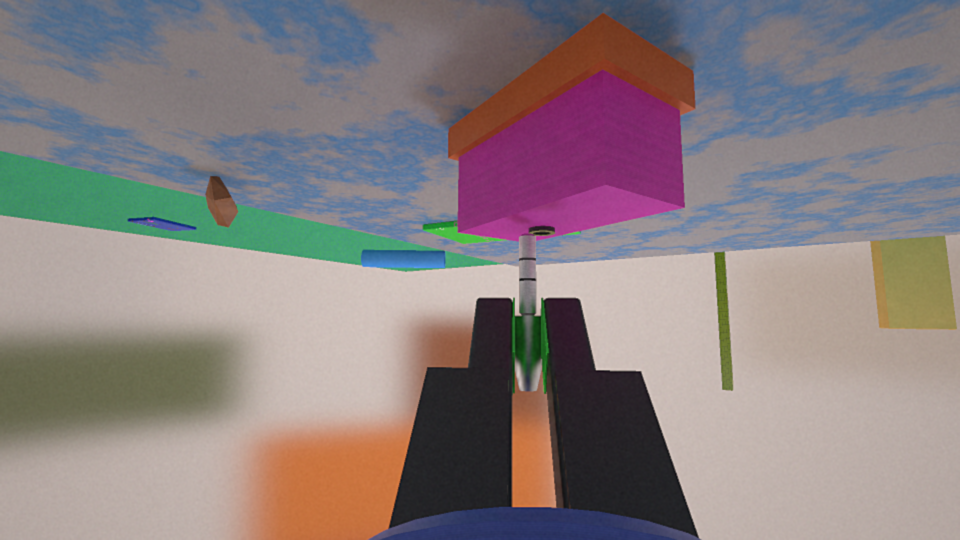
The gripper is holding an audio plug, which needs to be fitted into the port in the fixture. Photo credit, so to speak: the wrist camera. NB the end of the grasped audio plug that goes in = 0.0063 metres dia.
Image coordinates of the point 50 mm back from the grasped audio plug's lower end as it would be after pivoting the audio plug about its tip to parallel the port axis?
[528, 371]
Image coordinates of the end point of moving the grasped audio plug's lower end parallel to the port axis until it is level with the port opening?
[527, 228]
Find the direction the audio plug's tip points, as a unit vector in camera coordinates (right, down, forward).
[0.01, -0.99, 0.12]
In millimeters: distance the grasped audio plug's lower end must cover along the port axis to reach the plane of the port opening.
2 mm
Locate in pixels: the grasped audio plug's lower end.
[527, 234]
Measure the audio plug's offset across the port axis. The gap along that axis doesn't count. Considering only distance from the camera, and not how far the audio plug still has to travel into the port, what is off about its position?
It is too close to the camera
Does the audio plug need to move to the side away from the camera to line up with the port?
Yes
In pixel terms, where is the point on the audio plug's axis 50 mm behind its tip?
[528, 371]
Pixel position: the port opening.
[541, 233]
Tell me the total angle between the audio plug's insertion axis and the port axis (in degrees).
0 deg
